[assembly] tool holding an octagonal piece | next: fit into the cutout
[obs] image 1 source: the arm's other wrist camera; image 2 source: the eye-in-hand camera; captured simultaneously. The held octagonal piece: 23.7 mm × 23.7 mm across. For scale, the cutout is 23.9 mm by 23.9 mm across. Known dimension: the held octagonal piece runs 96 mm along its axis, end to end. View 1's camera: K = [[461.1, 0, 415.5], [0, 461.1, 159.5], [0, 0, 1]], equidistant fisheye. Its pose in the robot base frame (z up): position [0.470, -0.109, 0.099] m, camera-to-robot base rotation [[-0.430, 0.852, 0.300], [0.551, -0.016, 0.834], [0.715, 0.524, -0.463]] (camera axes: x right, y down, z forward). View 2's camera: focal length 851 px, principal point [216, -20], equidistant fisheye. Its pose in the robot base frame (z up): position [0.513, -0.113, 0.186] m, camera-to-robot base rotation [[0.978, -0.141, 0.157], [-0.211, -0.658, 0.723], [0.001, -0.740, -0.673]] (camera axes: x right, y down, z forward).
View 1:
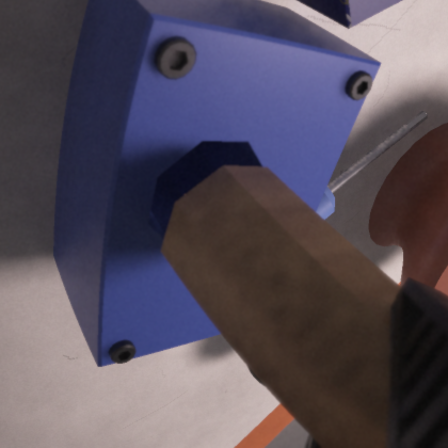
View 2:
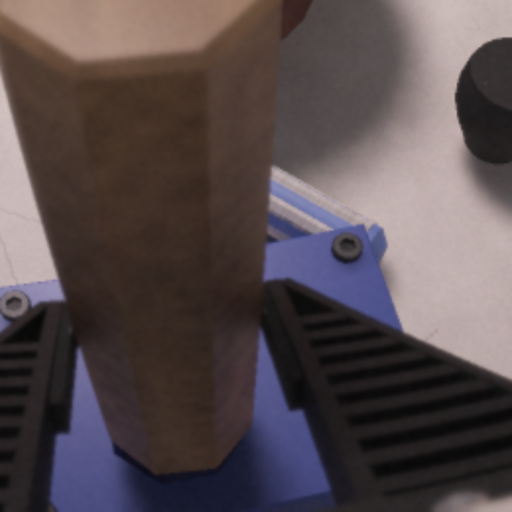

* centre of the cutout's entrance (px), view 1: [209, 197]
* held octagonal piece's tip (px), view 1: [220, 219]
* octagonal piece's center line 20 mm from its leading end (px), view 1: [289, 295]
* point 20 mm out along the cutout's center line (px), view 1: [266, 267]
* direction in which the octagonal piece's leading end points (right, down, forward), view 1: [-0.74, -0.52, 0.42]
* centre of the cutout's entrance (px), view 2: [176, 416]
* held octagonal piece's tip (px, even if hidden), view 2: [178, 409]
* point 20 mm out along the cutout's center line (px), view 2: [171, 377]
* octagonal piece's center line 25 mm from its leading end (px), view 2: [171, 347]
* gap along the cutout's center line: 6.3 mm
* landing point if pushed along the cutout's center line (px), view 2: [179, 420]
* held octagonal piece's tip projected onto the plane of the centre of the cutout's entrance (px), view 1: [205, 199]
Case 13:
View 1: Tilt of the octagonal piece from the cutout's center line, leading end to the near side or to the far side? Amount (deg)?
2° to the near side
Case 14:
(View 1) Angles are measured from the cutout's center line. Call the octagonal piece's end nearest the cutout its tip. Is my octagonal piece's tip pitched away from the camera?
No.
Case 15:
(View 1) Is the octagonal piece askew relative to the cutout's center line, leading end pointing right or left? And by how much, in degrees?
2° left
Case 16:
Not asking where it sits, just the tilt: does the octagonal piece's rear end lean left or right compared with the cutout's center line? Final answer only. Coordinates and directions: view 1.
right
